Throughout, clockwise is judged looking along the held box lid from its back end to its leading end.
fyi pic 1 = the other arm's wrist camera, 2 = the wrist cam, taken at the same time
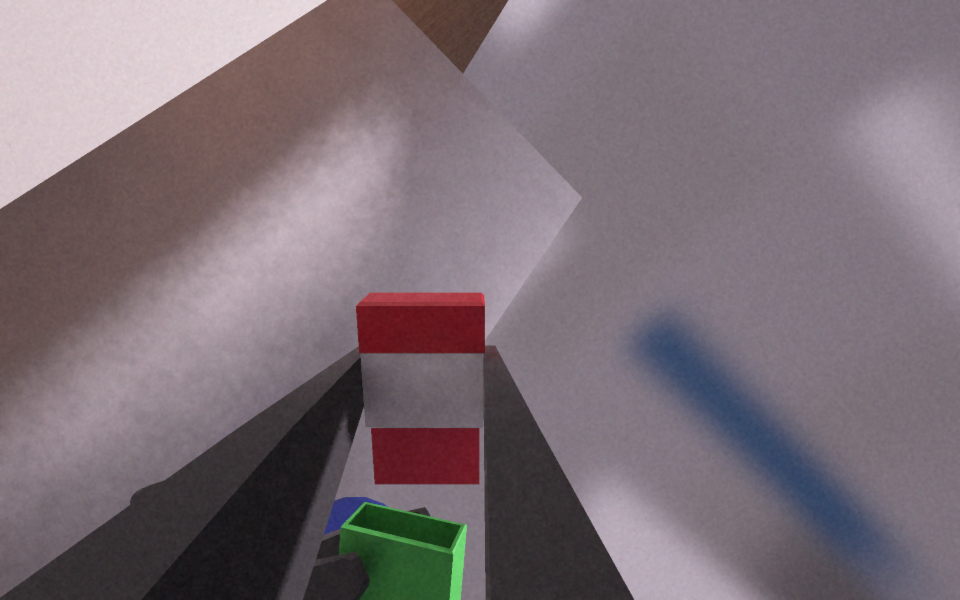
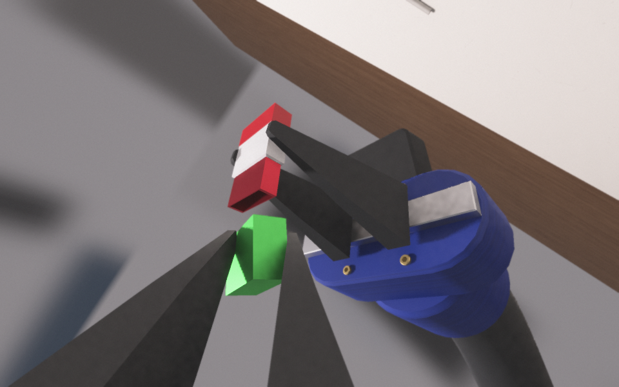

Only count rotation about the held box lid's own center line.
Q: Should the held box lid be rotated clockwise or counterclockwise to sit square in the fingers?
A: counterclockwise
